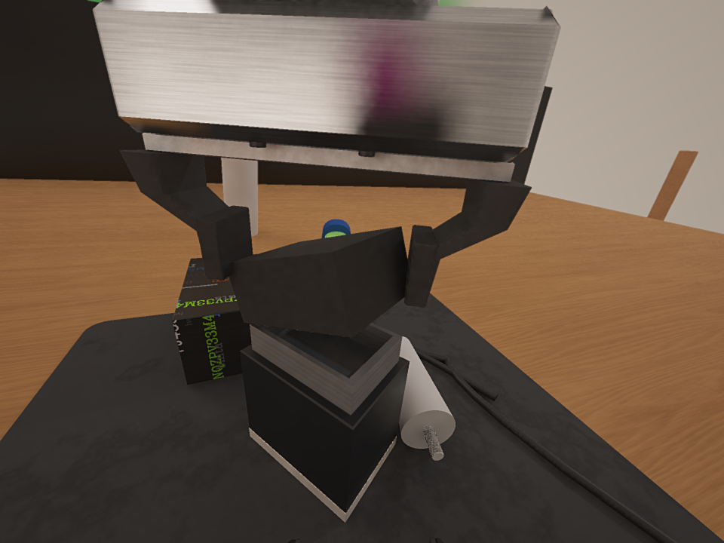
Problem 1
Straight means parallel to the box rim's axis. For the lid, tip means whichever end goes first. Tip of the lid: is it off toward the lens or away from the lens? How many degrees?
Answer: Toward the lens, 13.6°

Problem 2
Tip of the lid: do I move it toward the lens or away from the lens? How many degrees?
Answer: Away from the lens, 13.6°

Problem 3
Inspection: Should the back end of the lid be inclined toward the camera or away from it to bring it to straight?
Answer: The back end should be inclined 13.6° toward the camera.

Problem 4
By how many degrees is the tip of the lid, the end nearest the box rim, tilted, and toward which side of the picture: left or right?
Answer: 14.9° to the right
